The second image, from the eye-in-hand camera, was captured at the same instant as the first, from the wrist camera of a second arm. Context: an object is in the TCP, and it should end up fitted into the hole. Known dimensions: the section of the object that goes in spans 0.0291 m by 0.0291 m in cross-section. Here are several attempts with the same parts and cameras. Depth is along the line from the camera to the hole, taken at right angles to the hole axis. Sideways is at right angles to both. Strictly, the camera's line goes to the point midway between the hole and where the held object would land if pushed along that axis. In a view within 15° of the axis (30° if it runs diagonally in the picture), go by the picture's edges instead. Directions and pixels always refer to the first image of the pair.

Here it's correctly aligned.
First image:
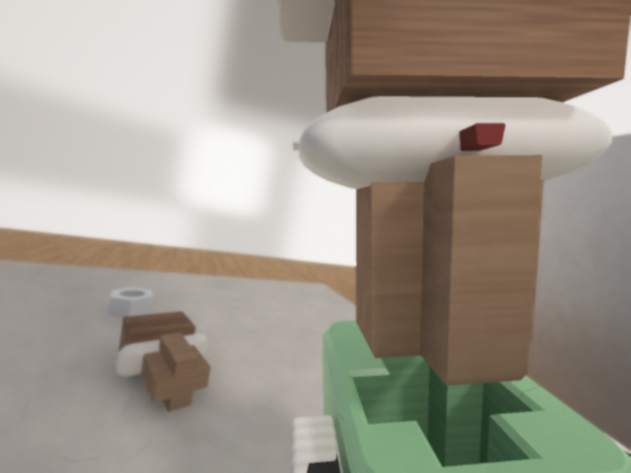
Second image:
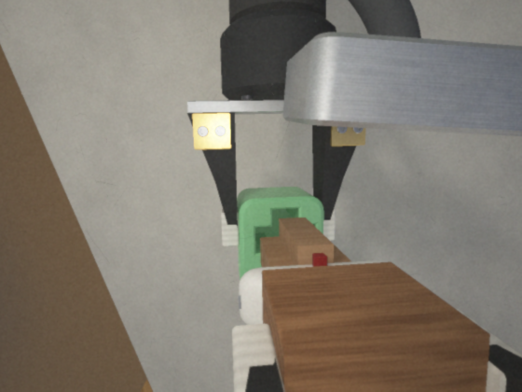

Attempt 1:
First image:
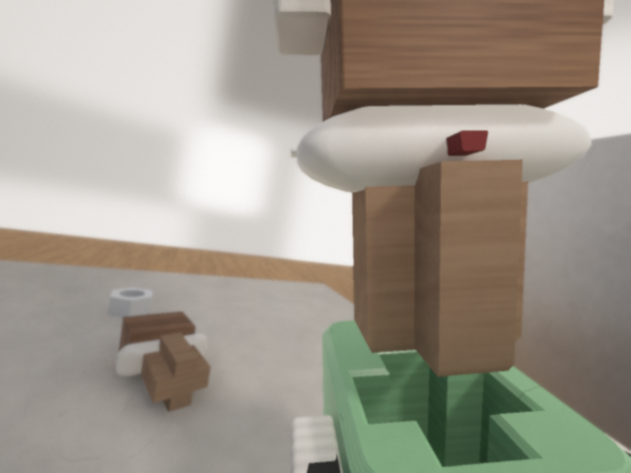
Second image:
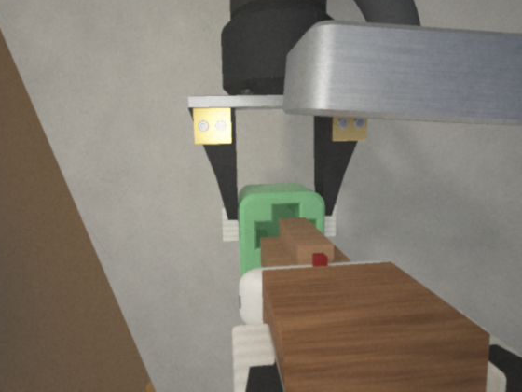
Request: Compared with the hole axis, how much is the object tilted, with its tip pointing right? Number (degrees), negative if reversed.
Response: 1
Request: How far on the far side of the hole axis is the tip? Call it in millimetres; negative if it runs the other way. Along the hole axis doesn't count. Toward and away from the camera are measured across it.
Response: 2.3
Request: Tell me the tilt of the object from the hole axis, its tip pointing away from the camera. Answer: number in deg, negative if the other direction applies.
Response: 0
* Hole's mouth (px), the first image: [434, 388]
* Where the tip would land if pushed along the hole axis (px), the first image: [429, 380]
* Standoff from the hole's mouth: 10.2 mm

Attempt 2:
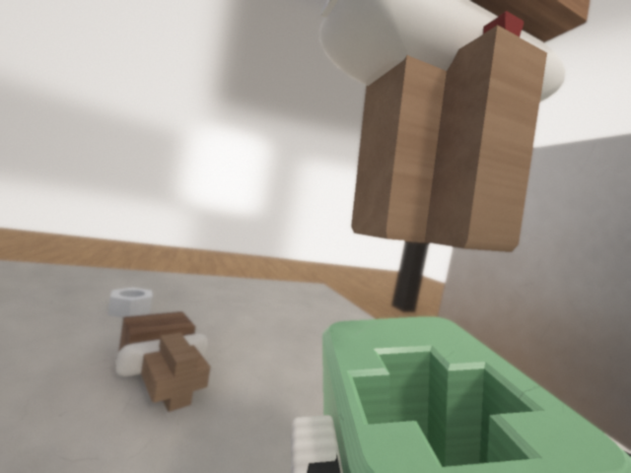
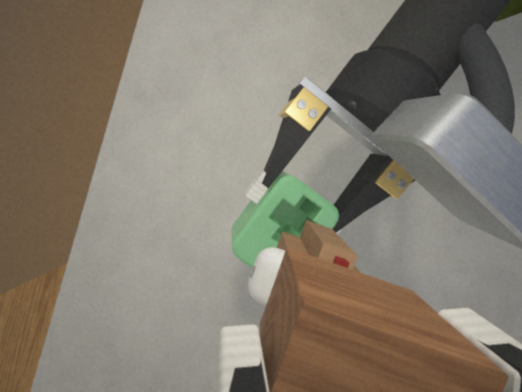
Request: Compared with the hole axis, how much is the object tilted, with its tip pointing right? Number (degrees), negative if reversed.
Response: -5
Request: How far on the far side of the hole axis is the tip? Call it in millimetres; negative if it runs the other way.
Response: 4.6
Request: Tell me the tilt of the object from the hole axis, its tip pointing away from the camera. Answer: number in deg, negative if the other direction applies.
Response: -5
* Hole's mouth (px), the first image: [434, 388]
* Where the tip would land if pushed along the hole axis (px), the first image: [421, 372]
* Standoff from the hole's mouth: 29.0 mm

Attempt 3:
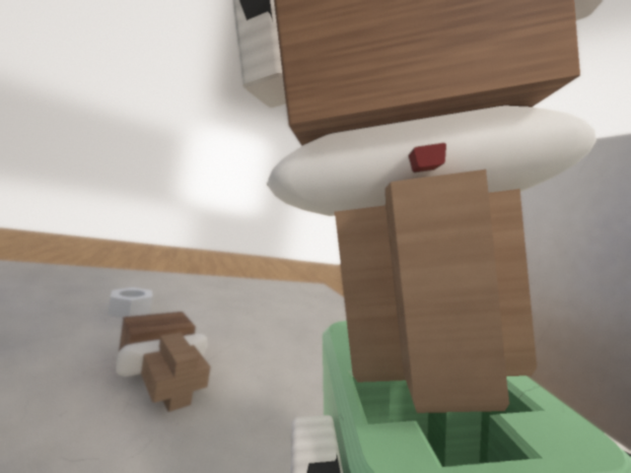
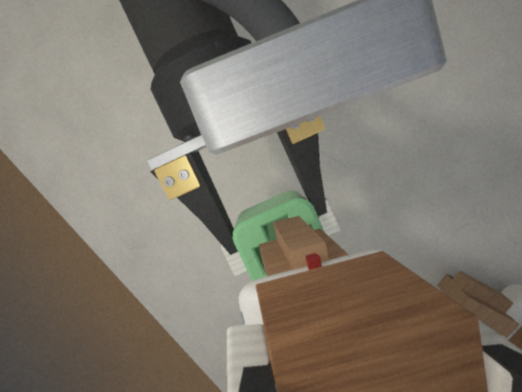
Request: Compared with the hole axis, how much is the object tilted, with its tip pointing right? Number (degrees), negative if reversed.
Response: 7
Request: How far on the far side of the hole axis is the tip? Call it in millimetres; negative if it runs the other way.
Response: -3.4
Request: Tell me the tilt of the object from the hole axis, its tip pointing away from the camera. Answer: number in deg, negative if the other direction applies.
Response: -2
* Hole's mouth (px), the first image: [434, 388]
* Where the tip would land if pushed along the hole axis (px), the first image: [430, 398]
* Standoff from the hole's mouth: 7.3 mm

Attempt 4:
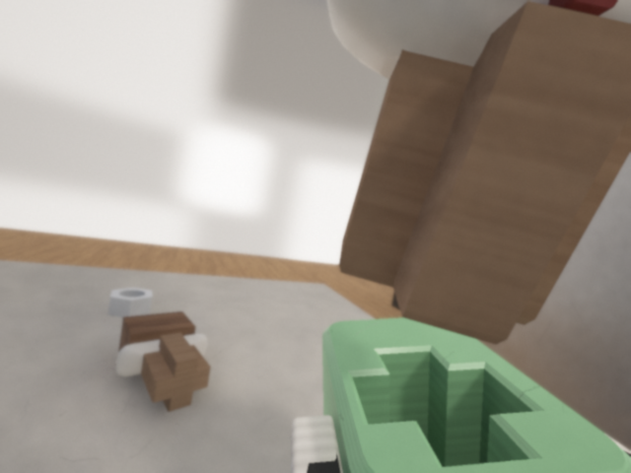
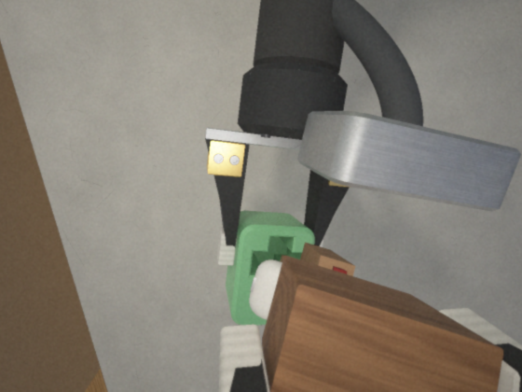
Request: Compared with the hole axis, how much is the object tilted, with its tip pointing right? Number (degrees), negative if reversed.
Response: -18
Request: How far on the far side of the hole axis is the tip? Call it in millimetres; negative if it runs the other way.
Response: -7.9
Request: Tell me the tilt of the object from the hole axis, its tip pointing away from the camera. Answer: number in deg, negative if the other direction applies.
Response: 4
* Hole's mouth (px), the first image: [434, 388]
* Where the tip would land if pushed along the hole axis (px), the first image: [418, 411]
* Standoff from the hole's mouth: 23.6 mm
